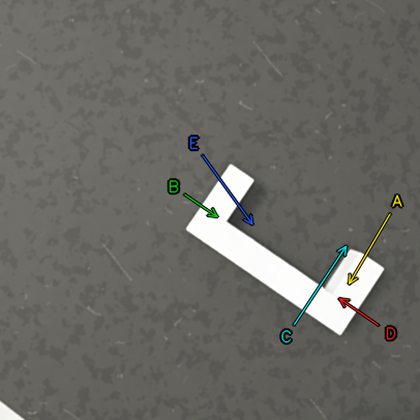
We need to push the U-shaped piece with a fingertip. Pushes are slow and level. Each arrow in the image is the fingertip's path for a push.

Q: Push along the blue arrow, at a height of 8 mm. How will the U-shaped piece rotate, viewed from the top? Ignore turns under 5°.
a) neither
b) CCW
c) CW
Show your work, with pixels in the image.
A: The push goes from (202, 155) to (252, 224).
In the image, it goes mostly down.
The center of mass is at (276, 256).
The push's line passes through the center of mass.
Pushing down, through the center of mass, slides it with almost no turn.
Answer: a
